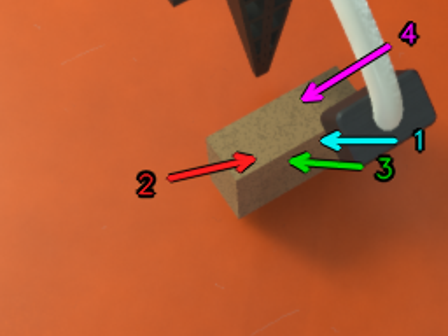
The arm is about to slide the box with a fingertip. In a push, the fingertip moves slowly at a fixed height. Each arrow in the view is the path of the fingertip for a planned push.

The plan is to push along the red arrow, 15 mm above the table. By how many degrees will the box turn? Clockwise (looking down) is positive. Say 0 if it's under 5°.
0

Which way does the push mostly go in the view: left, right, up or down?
right

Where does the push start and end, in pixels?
From [170, 178] to [251, 159]
